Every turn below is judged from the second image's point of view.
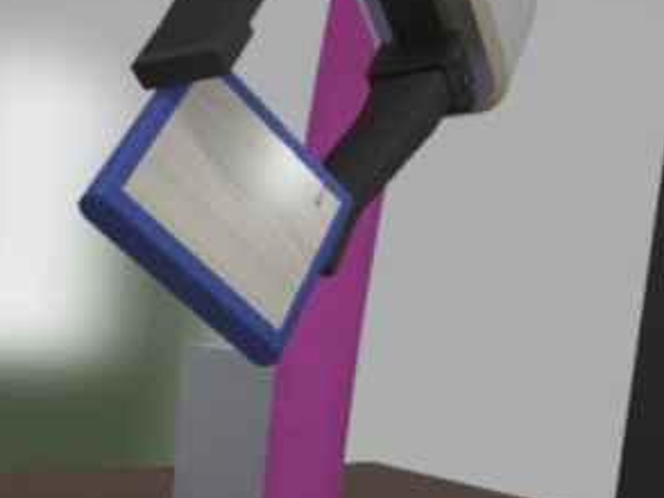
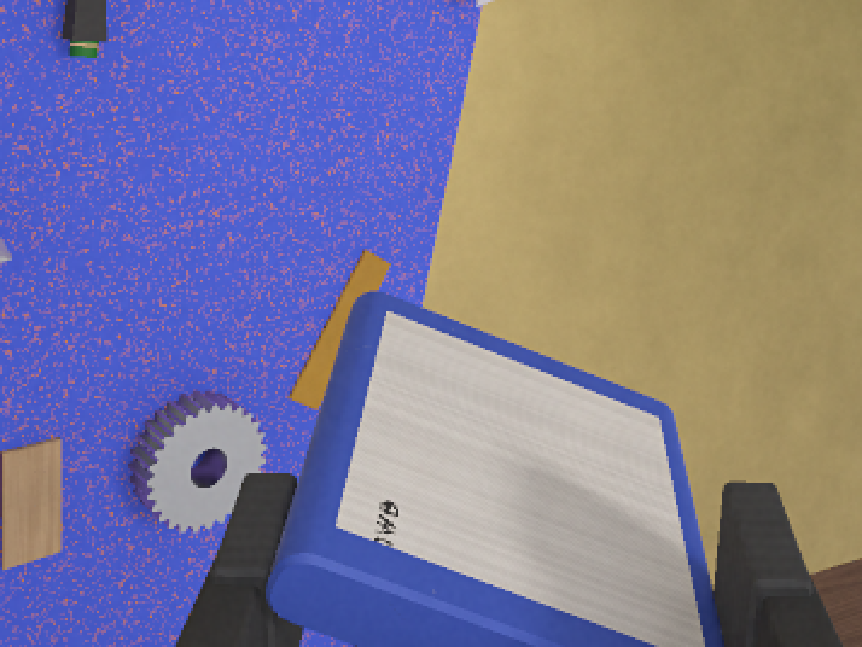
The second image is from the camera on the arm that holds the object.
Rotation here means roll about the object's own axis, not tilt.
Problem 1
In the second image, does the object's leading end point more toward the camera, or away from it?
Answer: Away

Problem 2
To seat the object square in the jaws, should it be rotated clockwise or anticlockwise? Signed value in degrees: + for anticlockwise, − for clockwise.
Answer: 22
